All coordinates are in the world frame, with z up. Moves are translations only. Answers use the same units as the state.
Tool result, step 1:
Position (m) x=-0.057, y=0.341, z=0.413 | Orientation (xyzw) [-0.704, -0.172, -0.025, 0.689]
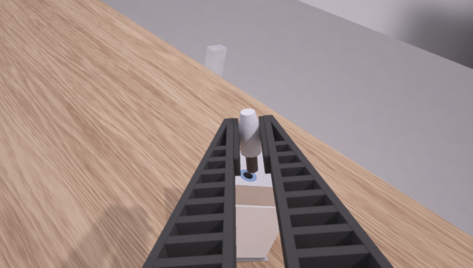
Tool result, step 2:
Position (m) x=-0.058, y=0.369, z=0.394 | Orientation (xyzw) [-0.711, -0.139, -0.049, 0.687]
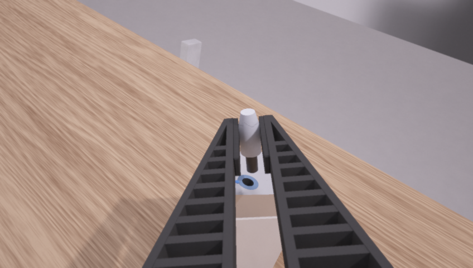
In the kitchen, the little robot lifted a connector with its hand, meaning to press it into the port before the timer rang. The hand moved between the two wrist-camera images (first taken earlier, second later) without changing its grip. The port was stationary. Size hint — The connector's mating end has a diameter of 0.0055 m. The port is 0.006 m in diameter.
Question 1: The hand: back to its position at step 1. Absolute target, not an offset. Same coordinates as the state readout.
x=-0.057, y=0.341, z=0.413

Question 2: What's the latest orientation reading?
[-0.711, -0.139, -0.049, 0.687]

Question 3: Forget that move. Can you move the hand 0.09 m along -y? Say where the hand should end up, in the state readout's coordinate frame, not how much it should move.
x=-0.058, y=0.279, z=0.394
